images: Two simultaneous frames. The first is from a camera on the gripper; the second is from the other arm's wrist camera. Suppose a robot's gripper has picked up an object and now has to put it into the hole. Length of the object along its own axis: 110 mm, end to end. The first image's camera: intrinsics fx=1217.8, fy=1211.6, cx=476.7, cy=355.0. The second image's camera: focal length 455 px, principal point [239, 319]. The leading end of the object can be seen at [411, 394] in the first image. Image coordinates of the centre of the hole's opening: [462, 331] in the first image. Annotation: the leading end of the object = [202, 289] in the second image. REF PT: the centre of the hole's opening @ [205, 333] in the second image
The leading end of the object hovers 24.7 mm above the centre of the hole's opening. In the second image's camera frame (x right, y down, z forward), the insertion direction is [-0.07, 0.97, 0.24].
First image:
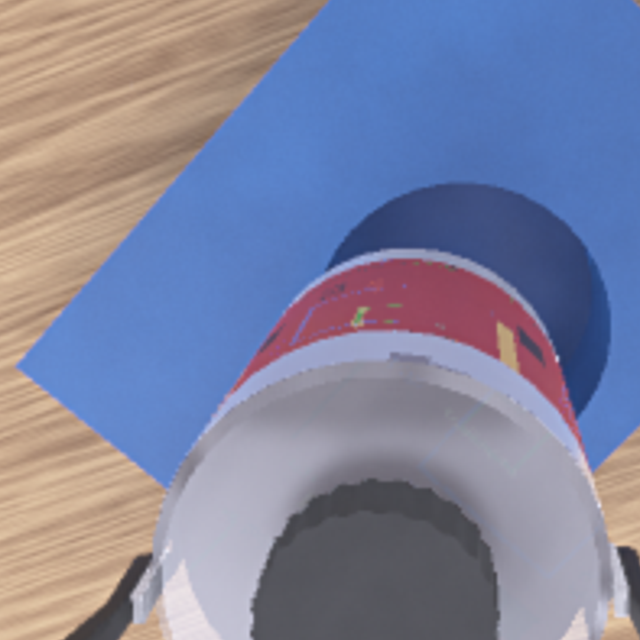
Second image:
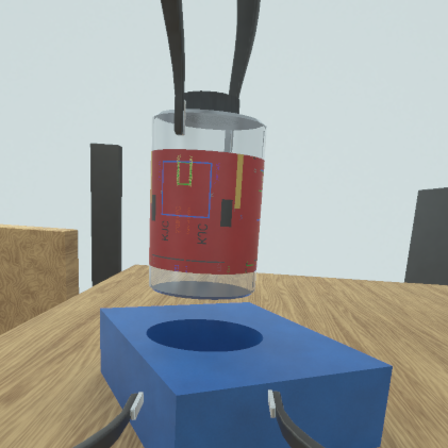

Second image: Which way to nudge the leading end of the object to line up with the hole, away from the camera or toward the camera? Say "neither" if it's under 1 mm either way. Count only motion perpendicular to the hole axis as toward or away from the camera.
Toward
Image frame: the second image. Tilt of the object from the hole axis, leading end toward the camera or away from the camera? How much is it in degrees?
0 degrees
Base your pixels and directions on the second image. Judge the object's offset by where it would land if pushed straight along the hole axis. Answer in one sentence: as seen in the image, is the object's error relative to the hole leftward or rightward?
Its error is leftward.
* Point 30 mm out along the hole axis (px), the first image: [462, 363]
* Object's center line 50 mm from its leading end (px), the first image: [399, 471]
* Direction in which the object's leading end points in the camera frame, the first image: [-0.01, -0.25, 0.97]
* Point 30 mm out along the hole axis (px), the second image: [207, 285]
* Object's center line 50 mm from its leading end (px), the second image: [206, 207]
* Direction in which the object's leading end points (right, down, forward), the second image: [-0.07, 0.97, 0.24]
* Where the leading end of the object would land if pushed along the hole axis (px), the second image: [200, 327]
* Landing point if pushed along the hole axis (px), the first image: [415, 366]
